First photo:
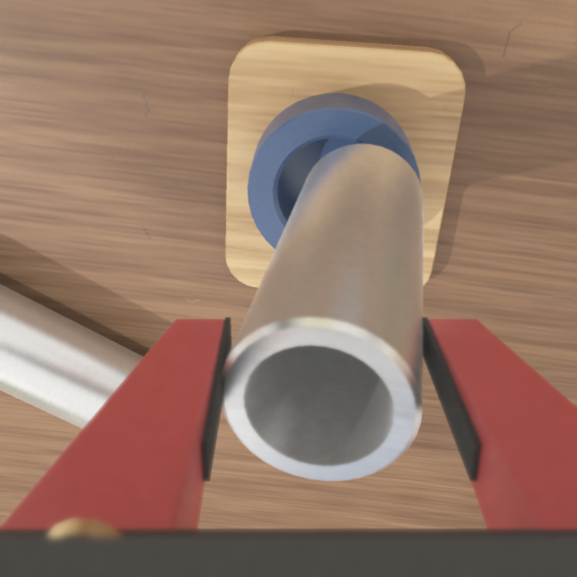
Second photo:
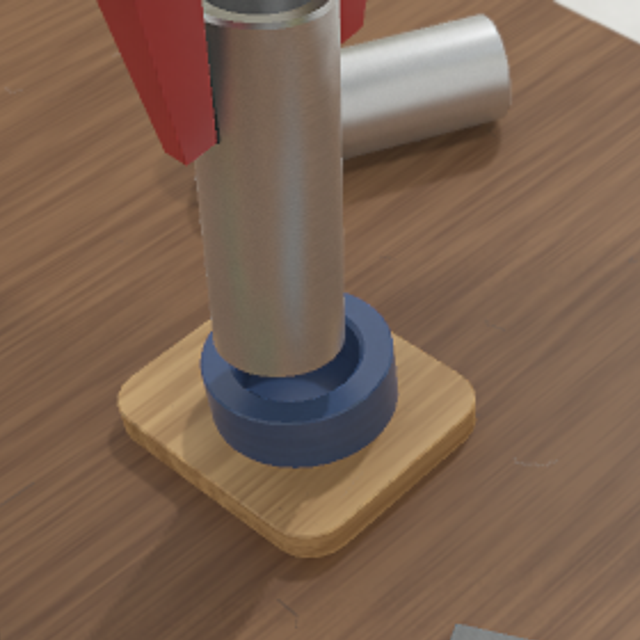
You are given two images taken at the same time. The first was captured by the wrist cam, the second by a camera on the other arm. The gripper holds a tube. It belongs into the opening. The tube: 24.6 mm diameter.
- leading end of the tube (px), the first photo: (361, 202)
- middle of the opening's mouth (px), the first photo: (333, 194)
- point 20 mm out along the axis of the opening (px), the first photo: (335, 233)
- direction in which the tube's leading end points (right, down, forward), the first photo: [0.17, -0.48, 0.86]
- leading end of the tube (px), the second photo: (279, 334)
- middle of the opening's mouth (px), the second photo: (296, 351)
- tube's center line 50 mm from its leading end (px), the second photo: (264, 86)
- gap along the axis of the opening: 10.5 mm
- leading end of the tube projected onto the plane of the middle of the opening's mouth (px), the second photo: (287, 373)
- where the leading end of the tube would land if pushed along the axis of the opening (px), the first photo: (359, 184)
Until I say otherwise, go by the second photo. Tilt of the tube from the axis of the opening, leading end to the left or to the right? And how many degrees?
left, 6°
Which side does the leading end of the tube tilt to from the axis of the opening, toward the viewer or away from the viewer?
toward
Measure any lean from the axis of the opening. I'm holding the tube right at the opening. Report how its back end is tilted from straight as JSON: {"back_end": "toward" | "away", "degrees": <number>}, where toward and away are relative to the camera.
{"back_end": "away", "degrees": 5}
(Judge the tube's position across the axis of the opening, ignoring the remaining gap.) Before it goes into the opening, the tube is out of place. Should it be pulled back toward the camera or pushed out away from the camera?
Pushed out
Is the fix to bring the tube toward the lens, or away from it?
Away from the lens, 5.5 mm.
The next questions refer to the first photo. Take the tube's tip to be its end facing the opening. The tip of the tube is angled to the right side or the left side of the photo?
It is angled to the right side.
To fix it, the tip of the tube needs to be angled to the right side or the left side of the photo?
It needs to be angled to the left side.
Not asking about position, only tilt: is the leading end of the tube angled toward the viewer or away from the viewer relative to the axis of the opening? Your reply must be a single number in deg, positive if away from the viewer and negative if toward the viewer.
1
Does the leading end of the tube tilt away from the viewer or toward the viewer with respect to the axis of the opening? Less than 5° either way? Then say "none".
none
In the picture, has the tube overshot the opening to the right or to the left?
It has overshot to the right.
